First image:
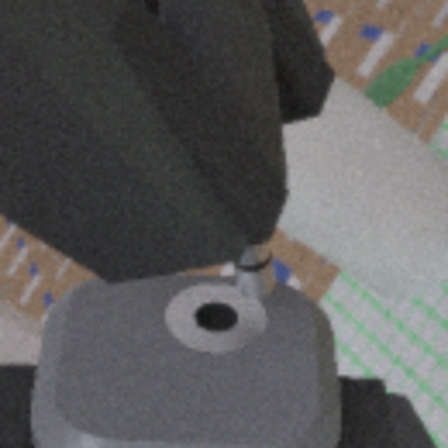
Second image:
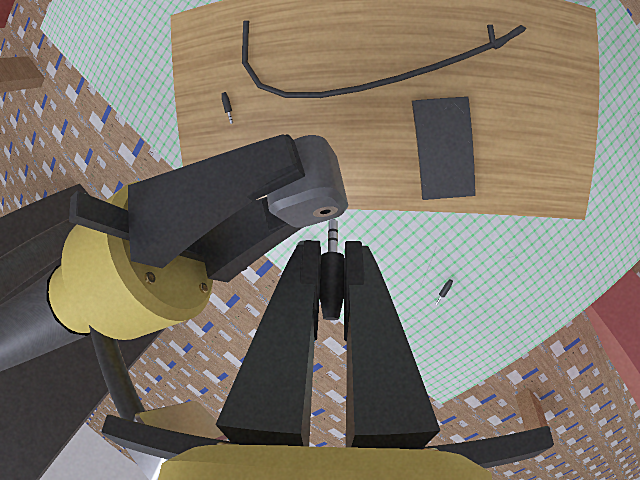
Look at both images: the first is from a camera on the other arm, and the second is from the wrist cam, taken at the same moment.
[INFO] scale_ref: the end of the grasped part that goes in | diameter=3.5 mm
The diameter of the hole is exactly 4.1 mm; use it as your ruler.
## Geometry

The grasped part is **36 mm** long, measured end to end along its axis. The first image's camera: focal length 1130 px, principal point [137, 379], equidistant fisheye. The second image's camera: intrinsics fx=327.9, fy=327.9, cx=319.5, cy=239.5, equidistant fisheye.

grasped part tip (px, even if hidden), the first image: [256, 286]
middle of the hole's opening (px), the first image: [216, 317]
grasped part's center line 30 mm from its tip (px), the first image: [211, 26]
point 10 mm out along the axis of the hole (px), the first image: [220, 232]
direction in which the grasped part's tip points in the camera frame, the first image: [0.19, 0.56, 0.81]
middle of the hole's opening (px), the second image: [325, 211]
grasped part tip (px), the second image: [333, 220]
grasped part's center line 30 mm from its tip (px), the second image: [331, 300]
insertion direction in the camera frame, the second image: [-0.18, -0.94, 0.30]
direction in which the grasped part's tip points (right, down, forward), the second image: [0.03, -0.91, 0.40]
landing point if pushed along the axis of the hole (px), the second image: [331, 213]
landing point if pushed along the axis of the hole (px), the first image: [254, 308]
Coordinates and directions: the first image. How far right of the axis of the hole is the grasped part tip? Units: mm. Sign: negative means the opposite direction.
+3.5
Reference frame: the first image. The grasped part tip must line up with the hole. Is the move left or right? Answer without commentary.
left
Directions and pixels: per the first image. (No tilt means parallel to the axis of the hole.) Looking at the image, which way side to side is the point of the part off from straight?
Right
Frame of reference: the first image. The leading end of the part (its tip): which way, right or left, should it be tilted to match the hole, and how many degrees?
Left, 9°
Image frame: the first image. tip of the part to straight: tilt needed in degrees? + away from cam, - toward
-10°
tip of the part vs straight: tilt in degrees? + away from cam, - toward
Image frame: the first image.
+10°
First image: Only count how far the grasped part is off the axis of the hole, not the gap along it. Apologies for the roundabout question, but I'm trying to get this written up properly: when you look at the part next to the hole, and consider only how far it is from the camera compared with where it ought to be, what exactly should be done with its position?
Move it closer to the camera
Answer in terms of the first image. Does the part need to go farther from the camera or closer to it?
Closer to the camera, by 1.5 mm.
